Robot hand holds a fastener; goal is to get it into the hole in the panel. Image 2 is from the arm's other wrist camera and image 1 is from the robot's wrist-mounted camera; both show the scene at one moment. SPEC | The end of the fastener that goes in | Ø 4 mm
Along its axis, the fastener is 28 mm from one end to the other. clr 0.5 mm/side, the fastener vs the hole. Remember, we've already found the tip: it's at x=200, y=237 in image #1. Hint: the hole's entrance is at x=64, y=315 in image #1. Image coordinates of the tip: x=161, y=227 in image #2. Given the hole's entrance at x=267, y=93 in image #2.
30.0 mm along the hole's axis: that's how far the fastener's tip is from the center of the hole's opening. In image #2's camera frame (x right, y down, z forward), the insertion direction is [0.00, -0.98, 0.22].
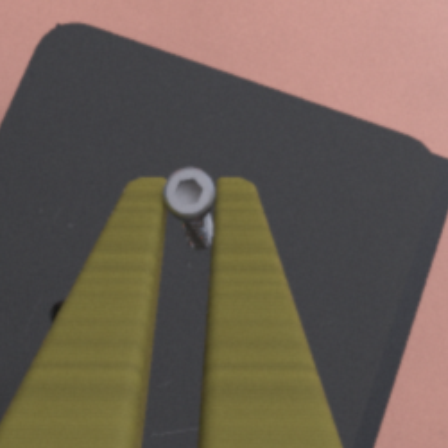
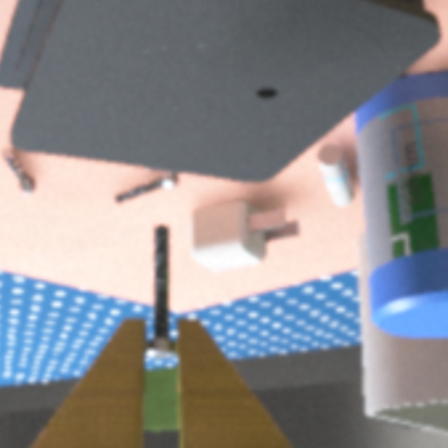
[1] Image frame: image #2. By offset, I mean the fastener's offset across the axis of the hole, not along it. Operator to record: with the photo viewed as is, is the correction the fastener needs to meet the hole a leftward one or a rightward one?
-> Rightward

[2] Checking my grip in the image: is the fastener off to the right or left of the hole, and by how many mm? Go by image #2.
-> Left, 24 mm

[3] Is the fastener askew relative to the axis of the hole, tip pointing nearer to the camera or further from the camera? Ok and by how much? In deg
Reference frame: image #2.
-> 0 degrees

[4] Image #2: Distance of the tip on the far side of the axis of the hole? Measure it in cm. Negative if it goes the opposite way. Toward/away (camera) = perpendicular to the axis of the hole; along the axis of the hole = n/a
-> 0.5
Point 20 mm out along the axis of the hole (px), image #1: x=43, y=296
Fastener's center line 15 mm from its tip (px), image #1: x=194, y=215
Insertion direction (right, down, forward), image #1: [-0.01, 0.36, 0.93]
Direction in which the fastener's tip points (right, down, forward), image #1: [-0.01, 0.36, 0.93]
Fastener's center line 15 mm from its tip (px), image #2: x=161, y=293
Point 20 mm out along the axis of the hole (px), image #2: x=271, y=173
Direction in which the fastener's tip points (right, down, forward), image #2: [0.00, -0.98, 0.22]
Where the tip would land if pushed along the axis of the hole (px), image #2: x=161, y=107
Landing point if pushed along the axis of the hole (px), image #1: x=209, y=272
